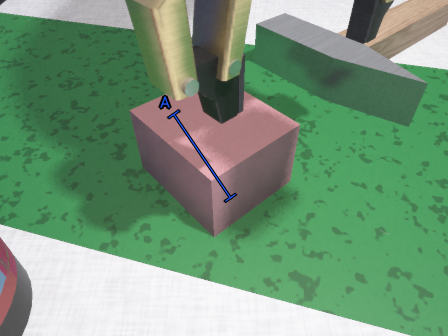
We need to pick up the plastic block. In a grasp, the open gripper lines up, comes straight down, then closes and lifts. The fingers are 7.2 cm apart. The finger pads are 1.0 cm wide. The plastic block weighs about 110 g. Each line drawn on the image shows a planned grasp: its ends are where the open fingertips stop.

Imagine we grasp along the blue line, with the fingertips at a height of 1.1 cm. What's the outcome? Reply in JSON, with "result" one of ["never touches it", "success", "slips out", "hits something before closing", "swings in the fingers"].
{"result": "hits something before closing"}
